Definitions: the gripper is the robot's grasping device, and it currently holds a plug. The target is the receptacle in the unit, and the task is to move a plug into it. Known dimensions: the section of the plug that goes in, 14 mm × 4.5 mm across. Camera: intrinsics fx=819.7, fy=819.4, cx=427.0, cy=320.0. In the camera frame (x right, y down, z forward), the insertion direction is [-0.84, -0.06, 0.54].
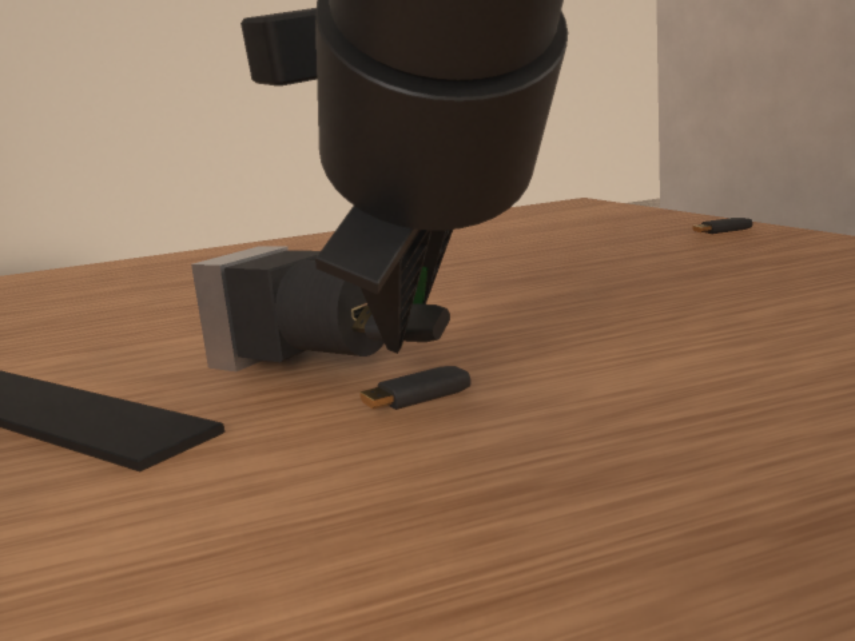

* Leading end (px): (359, 320)
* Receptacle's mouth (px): (362, 311)
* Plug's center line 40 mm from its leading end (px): (431, 323)
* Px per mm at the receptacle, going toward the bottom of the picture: 2.2
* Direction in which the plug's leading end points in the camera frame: [-0.82, -0.04, 0.57]
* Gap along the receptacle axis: 0.2 mm
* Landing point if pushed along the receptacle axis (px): (359, 320)
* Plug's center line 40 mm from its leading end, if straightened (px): (432, 326)
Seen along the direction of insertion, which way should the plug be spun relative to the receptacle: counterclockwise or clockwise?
It should be spun clockwise.
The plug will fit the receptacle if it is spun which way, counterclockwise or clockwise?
clockwise
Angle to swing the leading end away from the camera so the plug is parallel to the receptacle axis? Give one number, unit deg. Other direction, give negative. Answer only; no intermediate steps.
-2
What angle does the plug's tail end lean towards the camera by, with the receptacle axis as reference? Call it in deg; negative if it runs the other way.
+2
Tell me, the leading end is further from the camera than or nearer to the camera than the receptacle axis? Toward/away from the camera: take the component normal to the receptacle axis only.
Nearer
